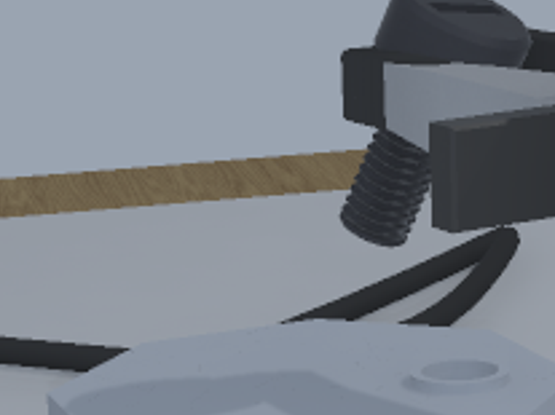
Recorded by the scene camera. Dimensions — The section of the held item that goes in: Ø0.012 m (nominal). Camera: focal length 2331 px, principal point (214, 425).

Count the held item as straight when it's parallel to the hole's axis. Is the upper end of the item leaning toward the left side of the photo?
No
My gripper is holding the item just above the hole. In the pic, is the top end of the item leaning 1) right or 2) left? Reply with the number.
1
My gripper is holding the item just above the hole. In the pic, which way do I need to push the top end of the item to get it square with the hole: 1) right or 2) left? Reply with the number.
2
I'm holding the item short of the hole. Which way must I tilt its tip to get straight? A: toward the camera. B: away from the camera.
A
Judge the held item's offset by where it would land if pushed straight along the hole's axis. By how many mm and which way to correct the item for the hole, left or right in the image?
13.5 mm right
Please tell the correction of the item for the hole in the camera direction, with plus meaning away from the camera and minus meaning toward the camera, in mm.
-4.1 mm
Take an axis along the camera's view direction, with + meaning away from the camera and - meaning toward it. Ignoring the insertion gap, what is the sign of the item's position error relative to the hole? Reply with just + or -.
+
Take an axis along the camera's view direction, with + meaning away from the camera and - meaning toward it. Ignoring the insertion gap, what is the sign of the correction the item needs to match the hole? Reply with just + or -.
-
